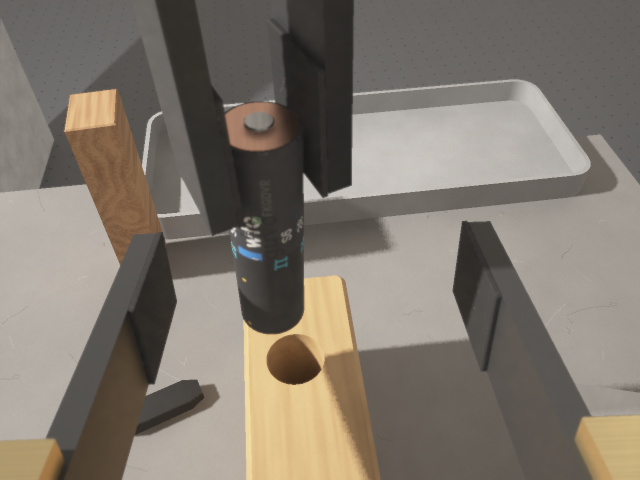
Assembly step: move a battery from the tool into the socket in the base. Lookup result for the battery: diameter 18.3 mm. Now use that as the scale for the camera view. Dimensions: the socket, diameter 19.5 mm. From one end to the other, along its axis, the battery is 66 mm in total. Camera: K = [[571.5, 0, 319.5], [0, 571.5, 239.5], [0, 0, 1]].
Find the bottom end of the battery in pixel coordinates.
[273, 308]

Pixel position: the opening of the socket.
[295, 358]

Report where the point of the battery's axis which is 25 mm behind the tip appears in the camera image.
[268, 252]

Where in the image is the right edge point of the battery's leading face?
[304, 305]

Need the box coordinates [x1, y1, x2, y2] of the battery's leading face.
[241, 283, 304, 335]

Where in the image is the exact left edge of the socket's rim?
[266, 362]

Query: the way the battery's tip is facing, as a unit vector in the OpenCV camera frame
[-0.02, 0.67, 0.74]

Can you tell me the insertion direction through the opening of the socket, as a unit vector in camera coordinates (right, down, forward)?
[0.02, 0.68, 0.73]

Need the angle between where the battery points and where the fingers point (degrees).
3

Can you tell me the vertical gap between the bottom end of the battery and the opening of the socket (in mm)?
32

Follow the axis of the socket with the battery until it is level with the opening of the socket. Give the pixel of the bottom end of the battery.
[280, 366]

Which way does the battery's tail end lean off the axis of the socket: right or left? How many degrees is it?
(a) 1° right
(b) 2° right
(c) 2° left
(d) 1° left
b

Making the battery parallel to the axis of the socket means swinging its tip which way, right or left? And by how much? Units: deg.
2° right

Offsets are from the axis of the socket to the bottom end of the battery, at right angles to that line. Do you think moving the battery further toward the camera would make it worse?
Yes

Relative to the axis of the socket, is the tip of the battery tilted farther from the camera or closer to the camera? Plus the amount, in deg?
1° farther
